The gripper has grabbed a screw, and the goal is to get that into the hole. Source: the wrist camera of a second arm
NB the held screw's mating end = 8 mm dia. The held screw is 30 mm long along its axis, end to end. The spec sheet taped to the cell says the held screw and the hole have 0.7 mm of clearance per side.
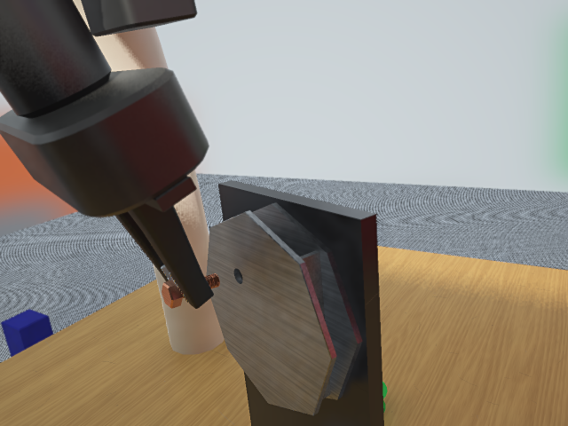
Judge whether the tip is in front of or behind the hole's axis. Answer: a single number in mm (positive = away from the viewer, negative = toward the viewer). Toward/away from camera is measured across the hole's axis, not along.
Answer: 6
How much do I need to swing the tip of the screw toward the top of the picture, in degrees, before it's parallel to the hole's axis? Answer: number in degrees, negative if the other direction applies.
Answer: 3
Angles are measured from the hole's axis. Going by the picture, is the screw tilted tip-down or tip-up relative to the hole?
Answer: tip-down
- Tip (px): (216, 279)
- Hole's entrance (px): (238, 276)
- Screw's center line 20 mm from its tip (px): (184, 290)
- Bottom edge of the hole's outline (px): (241, 283)
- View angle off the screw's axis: 64°
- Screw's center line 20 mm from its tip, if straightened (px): (184, 292)
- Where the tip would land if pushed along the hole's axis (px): (232, 273)
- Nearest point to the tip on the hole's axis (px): (222, 282)
